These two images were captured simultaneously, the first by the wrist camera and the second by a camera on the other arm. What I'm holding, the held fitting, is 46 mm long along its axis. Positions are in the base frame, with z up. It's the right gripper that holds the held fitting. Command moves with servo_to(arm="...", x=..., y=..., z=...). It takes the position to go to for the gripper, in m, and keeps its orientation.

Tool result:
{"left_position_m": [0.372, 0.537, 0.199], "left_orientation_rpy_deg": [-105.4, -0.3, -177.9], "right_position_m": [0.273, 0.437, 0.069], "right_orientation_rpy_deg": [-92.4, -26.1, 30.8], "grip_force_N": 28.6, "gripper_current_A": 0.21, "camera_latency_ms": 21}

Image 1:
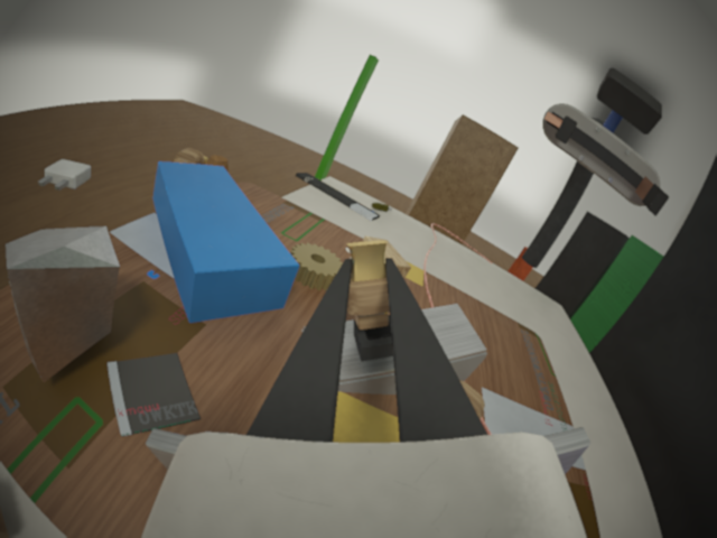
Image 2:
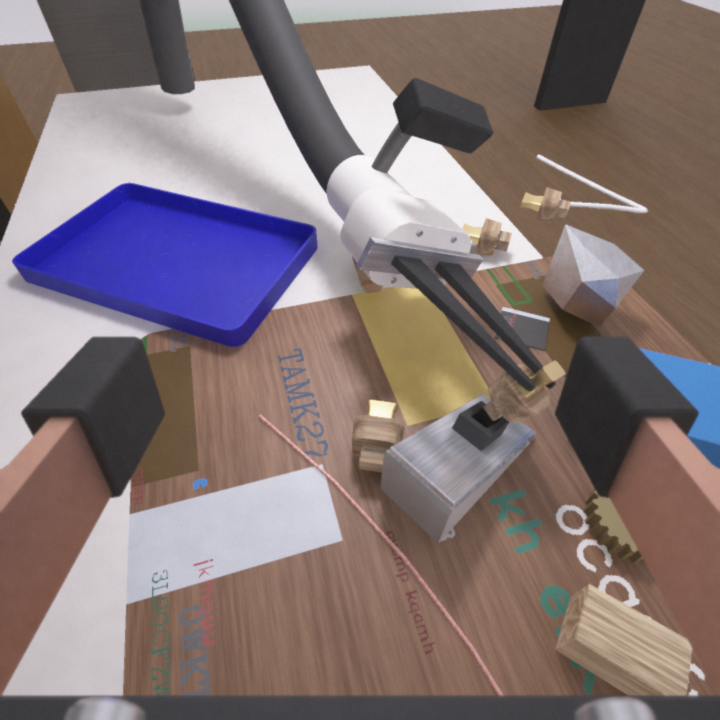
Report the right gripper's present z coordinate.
0.069
